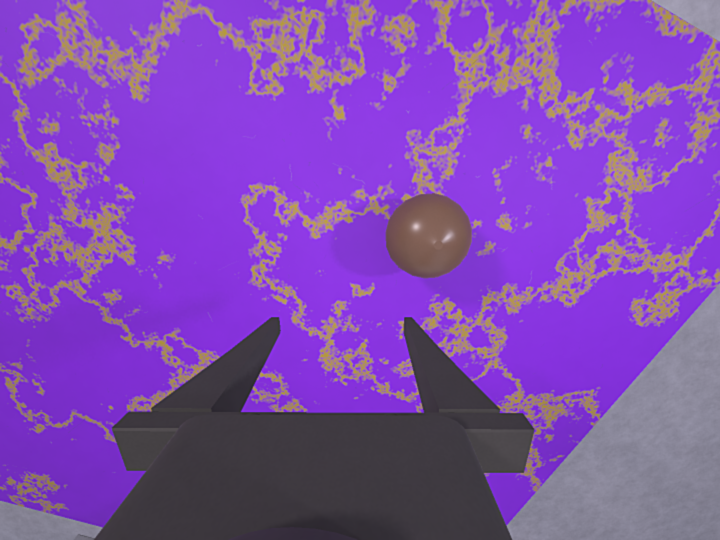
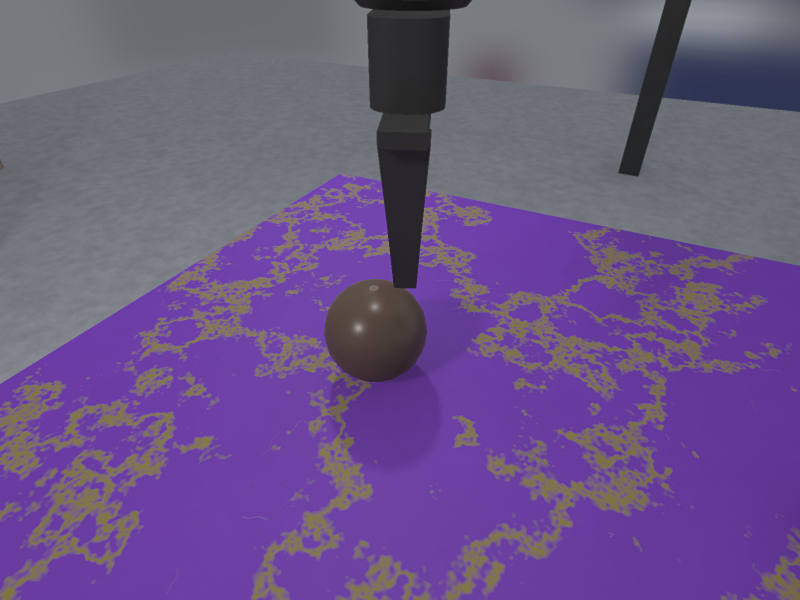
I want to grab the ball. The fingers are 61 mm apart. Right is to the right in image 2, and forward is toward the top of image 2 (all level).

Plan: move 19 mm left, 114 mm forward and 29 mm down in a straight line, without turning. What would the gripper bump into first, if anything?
Nothing
